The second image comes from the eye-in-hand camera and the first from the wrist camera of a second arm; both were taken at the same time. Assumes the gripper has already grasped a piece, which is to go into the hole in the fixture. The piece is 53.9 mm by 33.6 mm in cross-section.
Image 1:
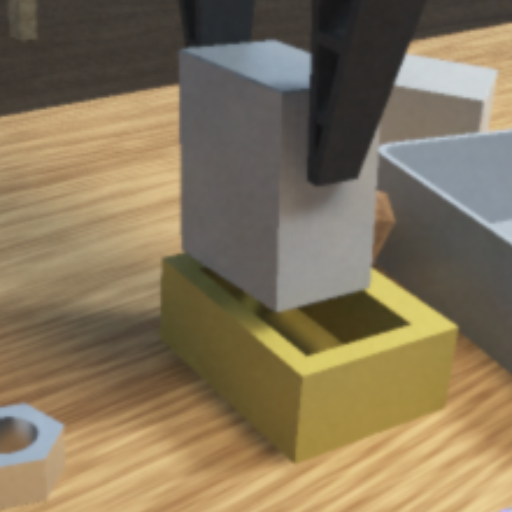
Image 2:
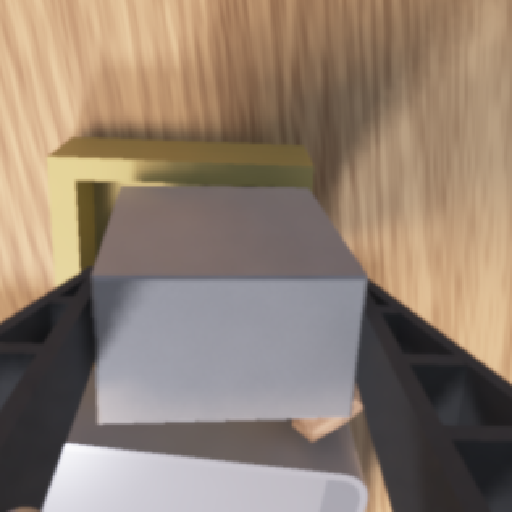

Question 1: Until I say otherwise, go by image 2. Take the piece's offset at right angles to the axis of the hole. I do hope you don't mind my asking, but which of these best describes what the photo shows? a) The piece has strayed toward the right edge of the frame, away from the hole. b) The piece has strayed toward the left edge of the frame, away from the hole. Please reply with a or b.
a

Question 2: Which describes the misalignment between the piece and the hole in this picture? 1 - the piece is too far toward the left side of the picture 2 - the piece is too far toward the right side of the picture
2

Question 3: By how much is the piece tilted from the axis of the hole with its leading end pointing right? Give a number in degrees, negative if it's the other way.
-5

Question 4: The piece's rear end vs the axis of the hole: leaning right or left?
right

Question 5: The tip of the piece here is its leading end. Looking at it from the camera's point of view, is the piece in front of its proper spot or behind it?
front

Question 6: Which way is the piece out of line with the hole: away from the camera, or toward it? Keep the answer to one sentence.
It is out of line toward the camera.

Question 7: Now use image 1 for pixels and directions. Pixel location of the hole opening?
[303, 295]

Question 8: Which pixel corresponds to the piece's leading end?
[273, 269]

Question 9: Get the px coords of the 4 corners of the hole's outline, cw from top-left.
[198, 268], [300, 244], [412, 324], [306, 356]

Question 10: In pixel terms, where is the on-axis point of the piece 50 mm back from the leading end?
[277, 111]

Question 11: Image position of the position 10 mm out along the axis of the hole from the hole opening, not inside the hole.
[305, 266]

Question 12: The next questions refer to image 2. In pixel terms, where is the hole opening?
[175, 244]

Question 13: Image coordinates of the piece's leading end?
[214, 240]

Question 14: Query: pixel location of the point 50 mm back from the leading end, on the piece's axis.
[225, 319]

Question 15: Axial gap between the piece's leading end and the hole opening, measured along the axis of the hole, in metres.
0.0039 m

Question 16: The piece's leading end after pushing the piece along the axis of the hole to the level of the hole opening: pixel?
[215, 235]

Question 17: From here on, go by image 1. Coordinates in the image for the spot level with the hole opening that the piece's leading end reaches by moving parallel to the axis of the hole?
[272, 281]

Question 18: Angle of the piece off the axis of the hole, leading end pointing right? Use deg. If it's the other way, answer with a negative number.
+3

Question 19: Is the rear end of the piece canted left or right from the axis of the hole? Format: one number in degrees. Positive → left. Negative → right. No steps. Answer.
+3
